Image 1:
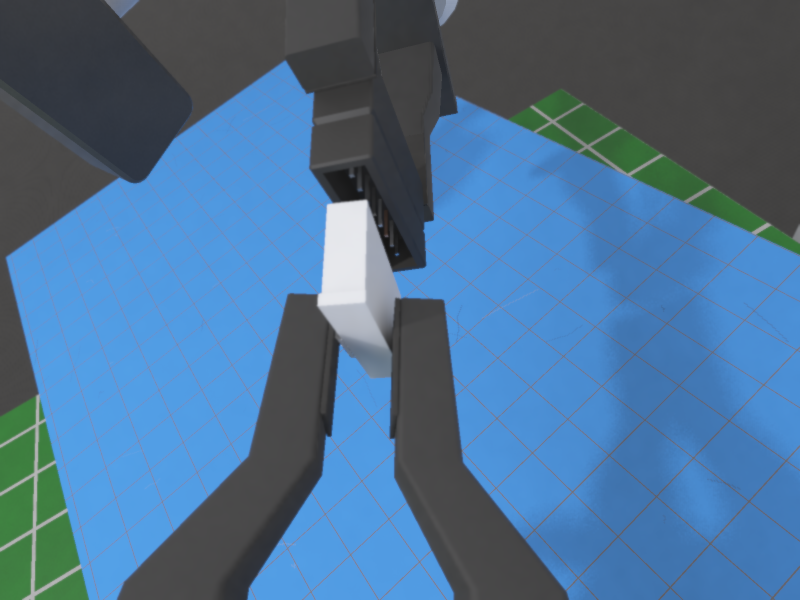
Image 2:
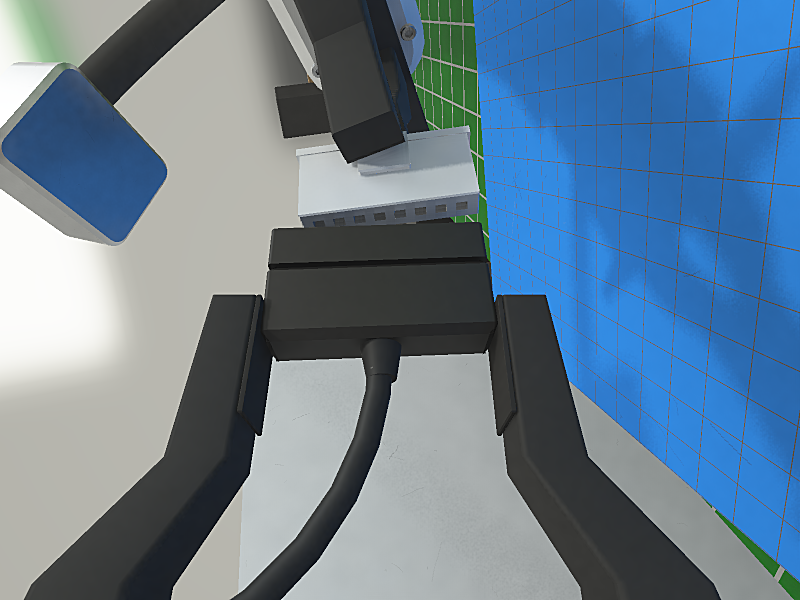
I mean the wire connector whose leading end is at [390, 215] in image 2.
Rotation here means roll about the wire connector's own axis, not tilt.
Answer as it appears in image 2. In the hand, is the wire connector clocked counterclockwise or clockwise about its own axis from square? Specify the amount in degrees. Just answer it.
clockwise, 12 degrees
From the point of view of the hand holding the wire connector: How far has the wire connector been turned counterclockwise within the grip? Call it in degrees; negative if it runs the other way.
12
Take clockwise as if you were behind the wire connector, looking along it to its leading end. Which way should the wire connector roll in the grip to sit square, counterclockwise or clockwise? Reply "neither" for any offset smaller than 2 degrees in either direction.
clockwise
